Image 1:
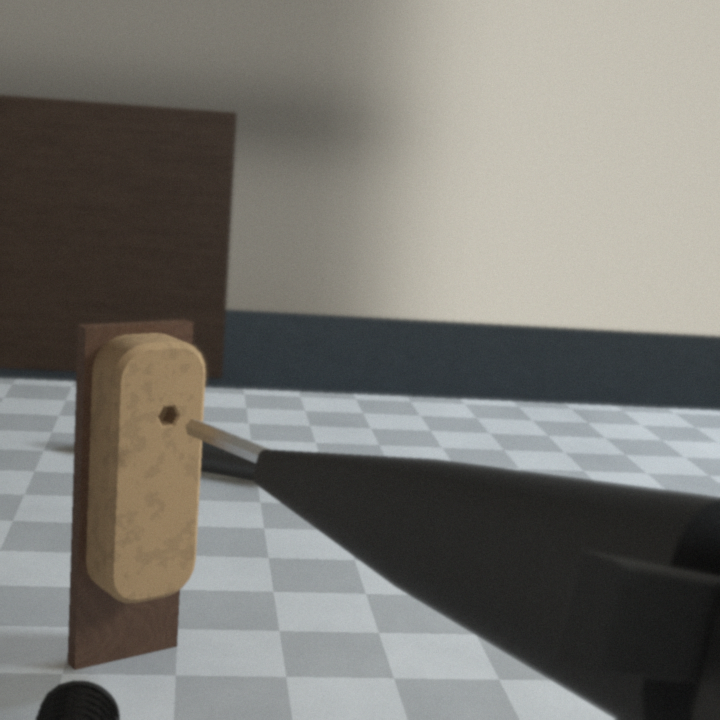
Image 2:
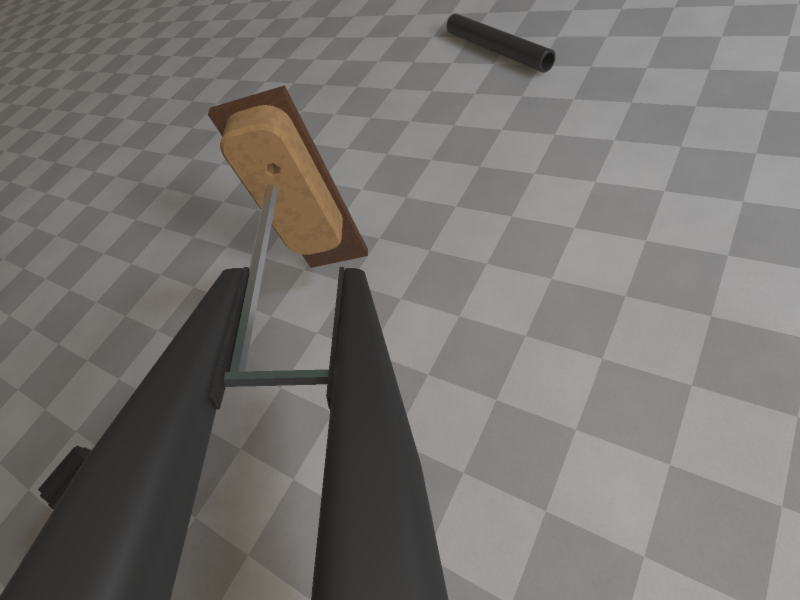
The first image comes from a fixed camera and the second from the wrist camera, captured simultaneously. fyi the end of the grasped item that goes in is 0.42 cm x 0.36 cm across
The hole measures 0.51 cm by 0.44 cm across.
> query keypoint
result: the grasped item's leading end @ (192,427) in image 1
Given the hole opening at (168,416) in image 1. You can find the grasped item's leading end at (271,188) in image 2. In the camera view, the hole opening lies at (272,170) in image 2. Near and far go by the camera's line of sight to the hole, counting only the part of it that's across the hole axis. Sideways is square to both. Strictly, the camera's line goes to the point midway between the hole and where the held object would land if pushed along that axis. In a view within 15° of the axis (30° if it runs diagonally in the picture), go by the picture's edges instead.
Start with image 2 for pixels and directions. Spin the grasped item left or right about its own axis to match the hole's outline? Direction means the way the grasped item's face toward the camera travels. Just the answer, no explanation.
Left
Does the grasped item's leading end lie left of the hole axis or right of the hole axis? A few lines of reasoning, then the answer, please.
Tip at (271,188), hole at (272,170)
Gap along the axis ≈ 9.4 mm
Pushed straight in, it lands at (275,170)
Its miss has a component of 2.6 px right
Scale that way ≈ 3.01 px/mm
Offset = 2.6 / 3.01 = 0.9 mm
So: Right
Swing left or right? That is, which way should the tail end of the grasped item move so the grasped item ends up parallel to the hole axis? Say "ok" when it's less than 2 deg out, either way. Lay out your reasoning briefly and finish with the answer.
Tip at (271,188)
50 mm back along its center line: (249,306)
If it were straight, that would be at (247,310)
The difference has a component of 0.5 px right
At about 3.79 px/mm, that's 0.5 / 3.79 = 0.1 mm
Its tail end leans asin(0.1 / 50) = 0° that way
So: ok
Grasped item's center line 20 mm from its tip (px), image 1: (241,447)
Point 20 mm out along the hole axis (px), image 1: (213,438)
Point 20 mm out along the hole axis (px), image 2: (264,210)
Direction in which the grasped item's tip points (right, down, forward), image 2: [-0.03, -0.78, 0.62]
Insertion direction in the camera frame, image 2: [-0.01, -0.80, 0.60]
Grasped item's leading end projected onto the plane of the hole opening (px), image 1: (171,417)
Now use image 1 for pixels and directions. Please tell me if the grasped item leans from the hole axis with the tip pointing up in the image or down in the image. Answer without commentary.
Down
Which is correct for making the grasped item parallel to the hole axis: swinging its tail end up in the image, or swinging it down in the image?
Down
